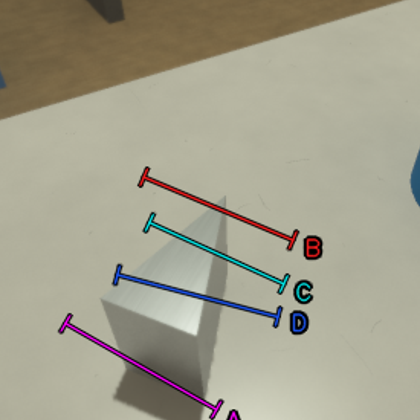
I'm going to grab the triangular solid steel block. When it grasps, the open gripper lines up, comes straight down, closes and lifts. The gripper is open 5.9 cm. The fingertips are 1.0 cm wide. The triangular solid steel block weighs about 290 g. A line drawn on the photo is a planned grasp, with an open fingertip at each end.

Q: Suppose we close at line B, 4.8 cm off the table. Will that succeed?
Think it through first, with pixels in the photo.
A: Open fingertips: (143, 177) and (292, 240)
Way in: clear.
Between the pads: nothing. They close 0.3 cm short of it.
Answer: No.
